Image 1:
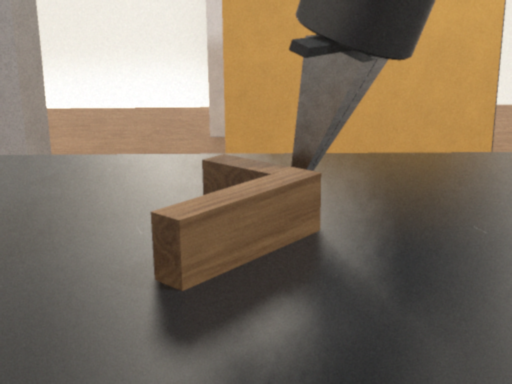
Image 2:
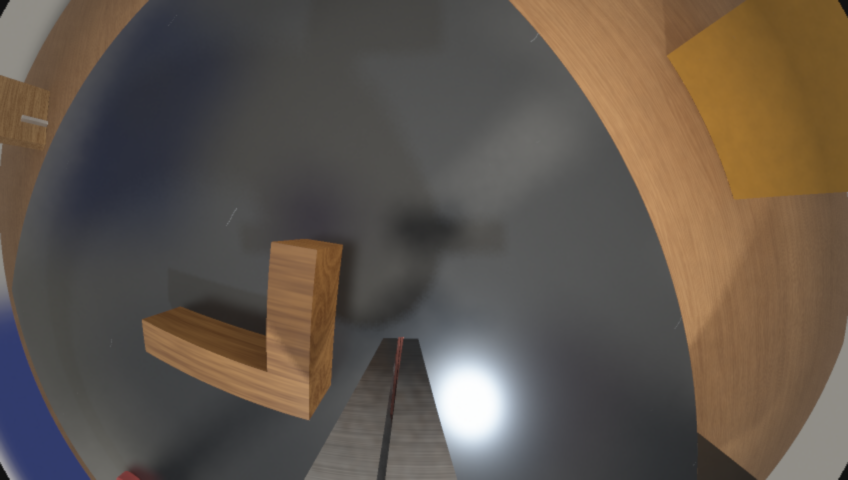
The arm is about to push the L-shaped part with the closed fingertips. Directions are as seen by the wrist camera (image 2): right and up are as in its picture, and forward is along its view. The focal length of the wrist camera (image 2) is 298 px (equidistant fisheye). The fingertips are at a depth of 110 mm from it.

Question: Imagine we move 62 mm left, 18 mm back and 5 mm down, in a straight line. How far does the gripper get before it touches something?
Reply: About 28 mm

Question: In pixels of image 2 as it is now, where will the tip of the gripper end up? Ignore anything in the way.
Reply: [238, 360]
